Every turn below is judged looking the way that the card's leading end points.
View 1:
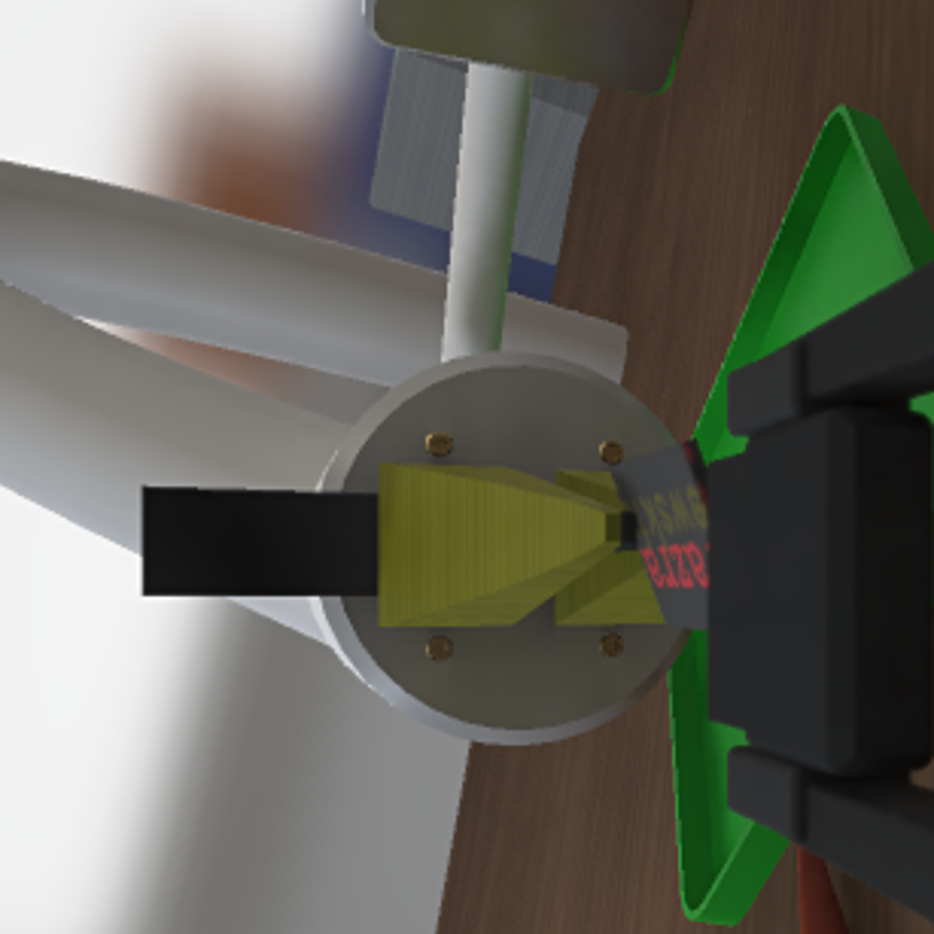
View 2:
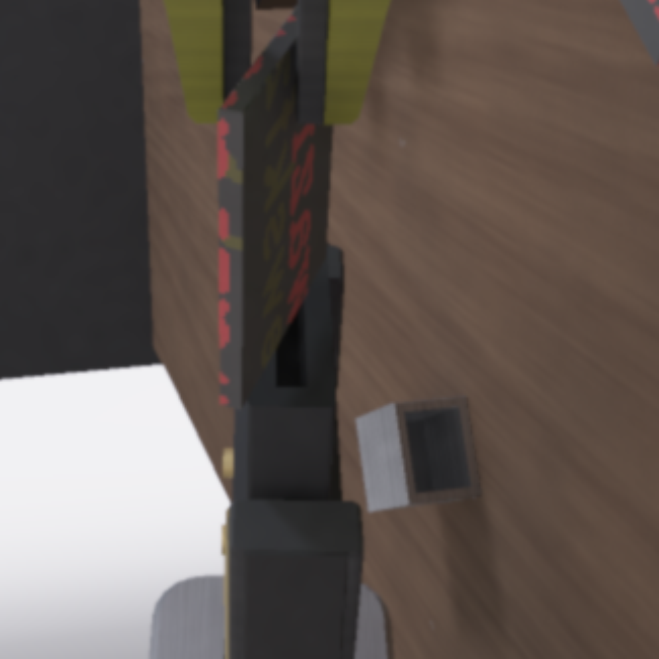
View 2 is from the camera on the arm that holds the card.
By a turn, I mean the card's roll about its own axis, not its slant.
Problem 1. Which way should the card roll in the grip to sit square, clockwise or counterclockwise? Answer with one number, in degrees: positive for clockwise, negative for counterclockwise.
-21
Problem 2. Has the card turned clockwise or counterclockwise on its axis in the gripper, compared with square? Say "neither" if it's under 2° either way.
clockwise
